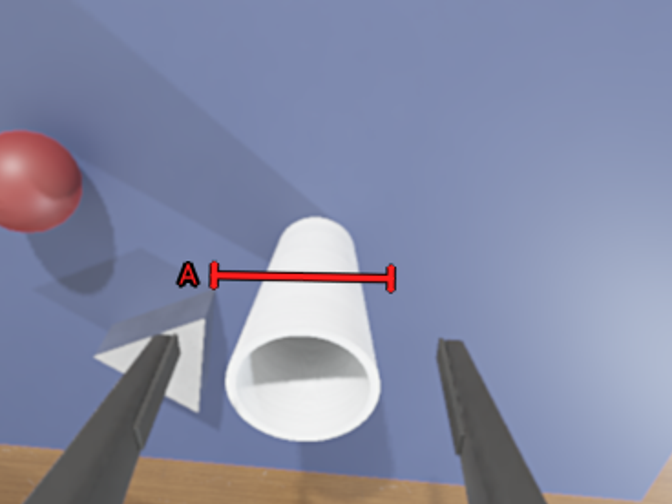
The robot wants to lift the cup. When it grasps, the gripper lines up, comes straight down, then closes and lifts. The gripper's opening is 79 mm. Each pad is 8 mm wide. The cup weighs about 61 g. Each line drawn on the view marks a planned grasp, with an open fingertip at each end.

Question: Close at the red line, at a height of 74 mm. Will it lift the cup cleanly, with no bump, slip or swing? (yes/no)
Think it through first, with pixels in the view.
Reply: Open fingertips: (214, 275) and (390, 278)
Way in: clear.
The fingers overlap it by 39 mm from their tips.
They meet a corner or a slope.
That's too steep for friction to hold.
Answer: no
